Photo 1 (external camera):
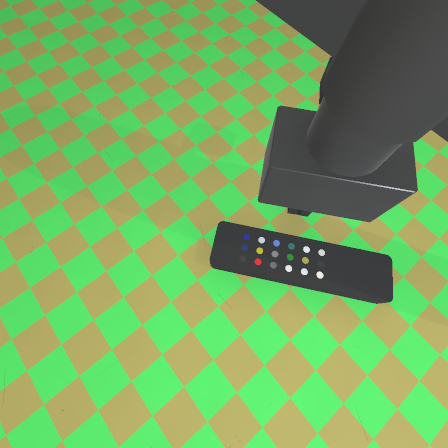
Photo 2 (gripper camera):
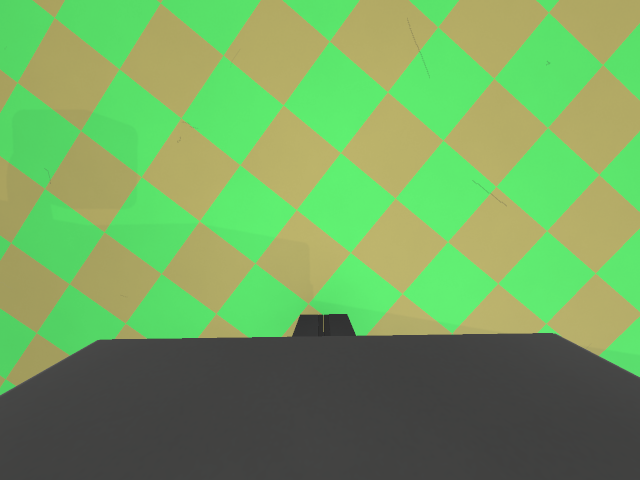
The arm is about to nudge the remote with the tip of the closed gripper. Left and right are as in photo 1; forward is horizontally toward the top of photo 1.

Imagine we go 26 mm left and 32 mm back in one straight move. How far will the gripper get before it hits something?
About 36 mm
